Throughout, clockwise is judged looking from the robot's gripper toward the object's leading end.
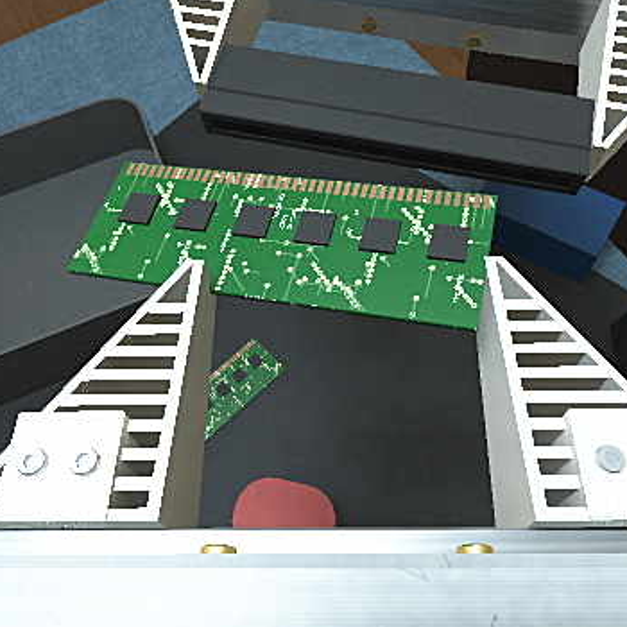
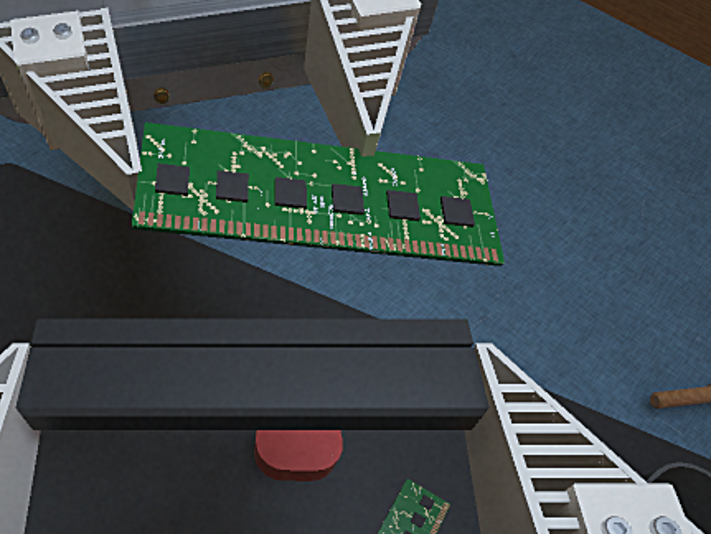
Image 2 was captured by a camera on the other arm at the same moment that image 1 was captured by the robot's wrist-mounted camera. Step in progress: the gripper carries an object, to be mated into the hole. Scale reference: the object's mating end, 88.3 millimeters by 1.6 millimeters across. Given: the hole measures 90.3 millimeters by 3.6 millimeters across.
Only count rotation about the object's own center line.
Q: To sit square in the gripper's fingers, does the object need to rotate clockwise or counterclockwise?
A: clockwise
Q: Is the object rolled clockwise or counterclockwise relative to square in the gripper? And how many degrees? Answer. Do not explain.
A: 7° counterclockwise
